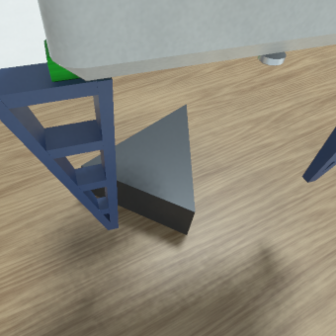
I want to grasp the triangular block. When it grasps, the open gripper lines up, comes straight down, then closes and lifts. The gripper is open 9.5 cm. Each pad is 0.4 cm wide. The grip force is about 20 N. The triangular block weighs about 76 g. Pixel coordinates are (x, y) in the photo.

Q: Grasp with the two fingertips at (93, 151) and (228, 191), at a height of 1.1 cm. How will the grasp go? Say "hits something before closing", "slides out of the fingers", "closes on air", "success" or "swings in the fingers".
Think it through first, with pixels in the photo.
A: Way in: clear.
The fingers overlap it by 1.5 cm from their tips.
Width at the pads: 4.9 cm
Once gripped, the pads press on it about 20° from head-on.
Weight: about 76 g
Center of mass: (153, 167), 0.1 cm horizontally from the middle of where it's gripped
The pads can hold that.
Answer: success
